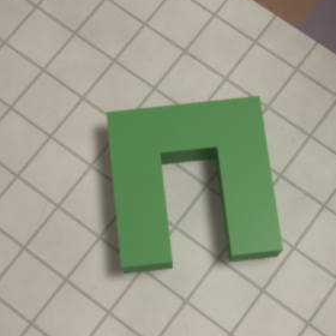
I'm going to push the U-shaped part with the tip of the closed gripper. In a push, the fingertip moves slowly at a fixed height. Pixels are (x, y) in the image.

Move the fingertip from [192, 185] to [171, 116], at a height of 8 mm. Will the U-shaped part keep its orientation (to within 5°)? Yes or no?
Yes
